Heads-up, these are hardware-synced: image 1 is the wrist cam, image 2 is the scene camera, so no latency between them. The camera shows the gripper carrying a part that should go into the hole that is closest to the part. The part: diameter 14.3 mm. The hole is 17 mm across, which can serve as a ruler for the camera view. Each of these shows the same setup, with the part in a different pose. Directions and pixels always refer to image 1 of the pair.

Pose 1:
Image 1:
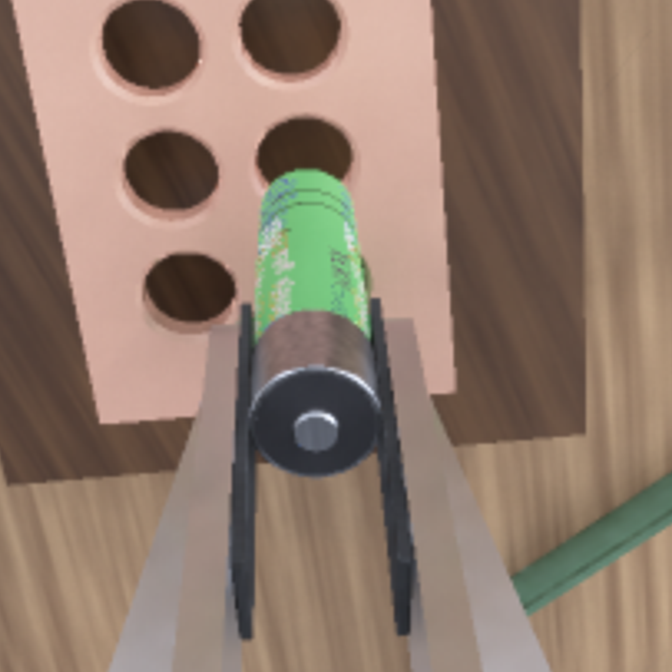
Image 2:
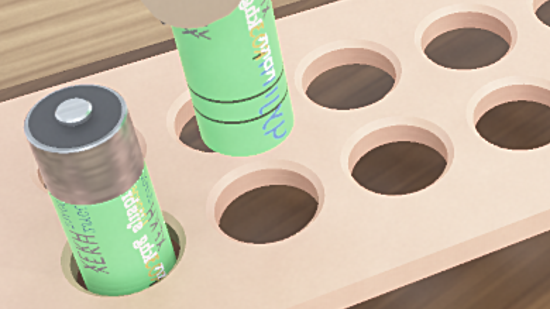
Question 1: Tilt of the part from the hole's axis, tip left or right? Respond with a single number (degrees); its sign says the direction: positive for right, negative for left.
0
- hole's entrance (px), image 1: x=304, y=165
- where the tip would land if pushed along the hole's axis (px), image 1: x=304, y=165
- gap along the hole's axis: 17.0 mm

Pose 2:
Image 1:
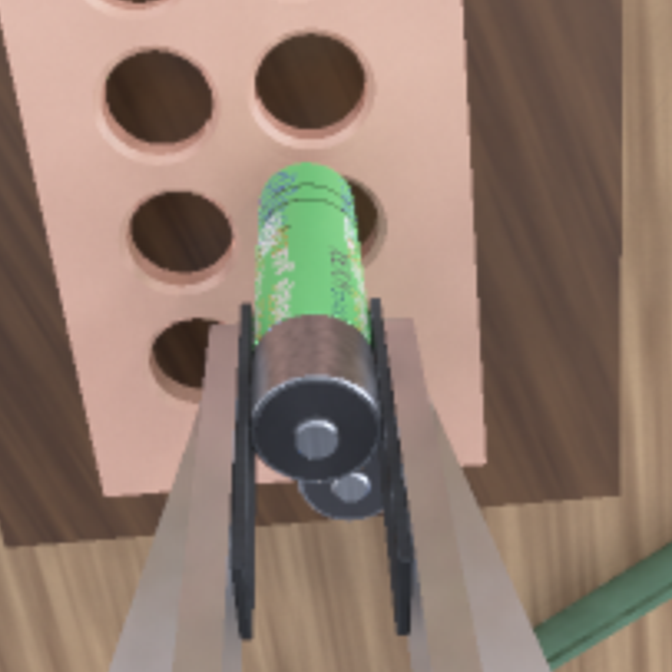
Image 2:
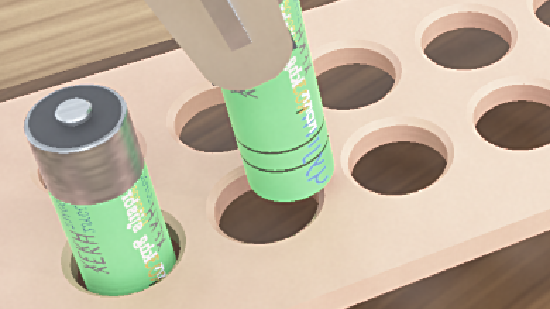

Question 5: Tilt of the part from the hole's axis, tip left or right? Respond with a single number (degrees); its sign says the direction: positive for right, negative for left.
0
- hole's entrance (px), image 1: x=325, y=228
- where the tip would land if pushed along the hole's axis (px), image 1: x=305, y=198
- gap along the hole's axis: 1.9 mm
